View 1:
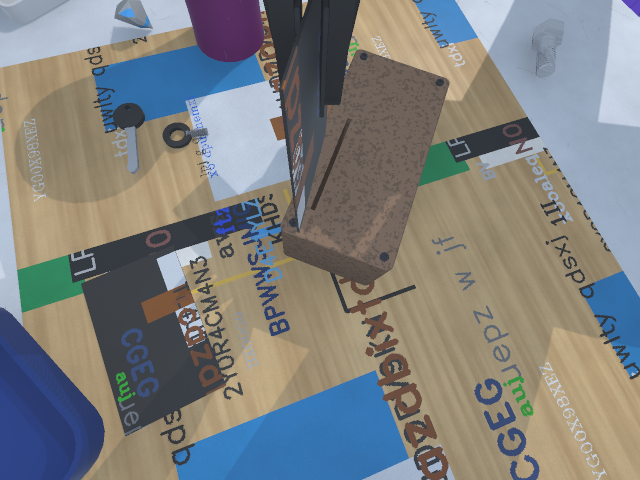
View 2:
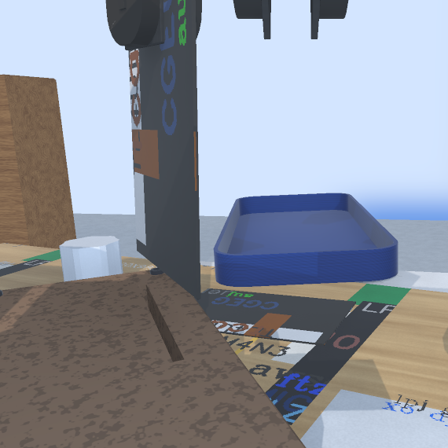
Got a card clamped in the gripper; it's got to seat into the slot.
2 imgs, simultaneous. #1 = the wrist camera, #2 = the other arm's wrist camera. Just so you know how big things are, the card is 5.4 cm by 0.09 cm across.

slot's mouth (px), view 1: (332, 161)
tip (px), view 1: (312, 179)
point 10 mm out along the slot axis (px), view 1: (334, 151)
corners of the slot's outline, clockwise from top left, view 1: (347, 118), (351, 119), (314, 210), (310, 208)
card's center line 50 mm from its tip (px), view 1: (312, 105)
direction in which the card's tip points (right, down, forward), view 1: [0.00, 0.31, 0.95]
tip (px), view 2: (163, 271)
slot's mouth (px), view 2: (156, 315)
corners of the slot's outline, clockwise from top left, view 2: (138, 284), (146, 283), (184, 359), (172, 361)
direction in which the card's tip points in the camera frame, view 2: [-0.02, 0.98, 0.20]
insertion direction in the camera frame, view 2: [0.04, 0.98, 0.22]
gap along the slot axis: 6 mm
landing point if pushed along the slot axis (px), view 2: (165, 293)
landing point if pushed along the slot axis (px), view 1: (311, 185)
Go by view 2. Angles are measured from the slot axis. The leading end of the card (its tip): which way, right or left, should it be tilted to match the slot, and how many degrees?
Right, 3°
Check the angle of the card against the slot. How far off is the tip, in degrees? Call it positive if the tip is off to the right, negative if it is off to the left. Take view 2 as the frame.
-3°
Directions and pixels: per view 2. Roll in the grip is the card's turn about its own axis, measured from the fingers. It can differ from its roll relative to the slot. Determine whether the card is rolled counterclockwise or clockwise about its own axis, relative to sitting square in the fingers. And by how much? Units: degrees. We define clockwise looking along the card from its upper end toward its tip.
clockwise, 13°
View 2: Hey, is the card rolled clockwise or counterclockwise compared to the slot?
counterclockwise
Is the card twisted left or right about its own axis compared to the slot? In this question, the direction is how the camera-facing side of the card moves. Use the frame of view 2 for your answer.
right
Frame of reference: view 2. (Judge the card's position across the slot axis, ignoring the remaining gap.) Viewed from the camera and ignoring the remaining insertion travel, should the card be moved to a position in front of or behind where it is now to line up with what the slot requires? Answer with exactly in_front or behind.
in_front
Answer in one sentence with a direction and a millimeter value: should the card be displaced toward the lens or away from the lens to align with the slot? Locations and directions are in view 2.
It should be displaced 17 mm toward the lens.
